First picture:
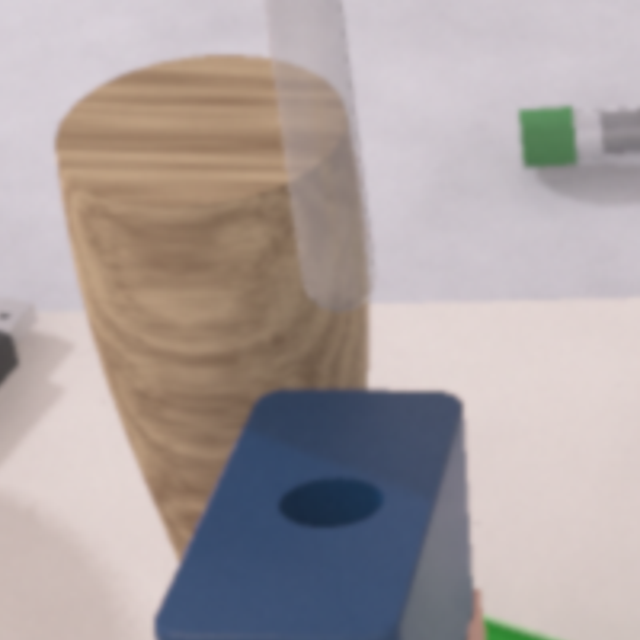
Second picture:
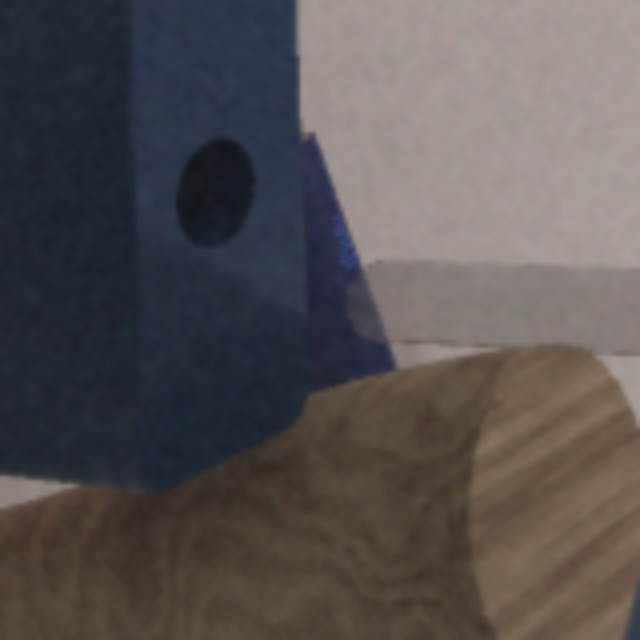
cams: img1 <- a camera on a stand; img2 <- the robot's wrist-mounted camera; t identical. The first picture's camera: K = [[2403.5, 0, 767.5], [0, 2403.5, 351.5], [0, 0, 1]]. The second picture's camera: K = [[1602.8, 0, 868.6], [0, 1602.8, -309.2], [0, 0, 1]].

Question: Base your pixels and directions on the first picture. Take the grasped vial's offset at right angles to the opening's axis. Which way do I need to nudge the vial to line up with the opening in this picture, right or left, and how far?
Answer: Left, 3 mm
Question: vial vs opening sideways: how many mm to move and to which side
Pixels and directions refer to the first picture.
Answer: 3 mm, left
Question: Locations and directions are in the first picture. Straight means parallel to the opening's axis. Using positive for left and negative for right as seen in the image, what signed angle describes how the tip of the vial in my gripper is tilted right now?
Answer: -3°
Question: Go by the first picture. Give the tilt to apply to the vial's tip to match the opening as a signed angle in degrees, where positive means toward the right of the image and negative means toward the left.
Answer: -3°
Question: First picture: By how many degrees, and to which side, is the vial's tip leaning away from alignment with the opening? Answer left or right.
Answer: 3 degrees, right
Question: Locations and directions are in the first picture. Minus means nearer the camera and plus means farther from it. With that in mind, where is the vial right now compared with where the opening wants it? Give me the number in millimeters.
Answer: +11 mm
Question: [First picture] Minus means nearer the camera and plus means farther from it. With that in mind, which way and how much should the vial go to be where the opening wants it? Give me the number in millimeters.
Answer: -11 mm
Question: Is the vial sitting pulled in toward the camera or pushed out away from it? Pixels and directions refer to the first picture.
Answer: Pushed out away from the camera, 11 mm.
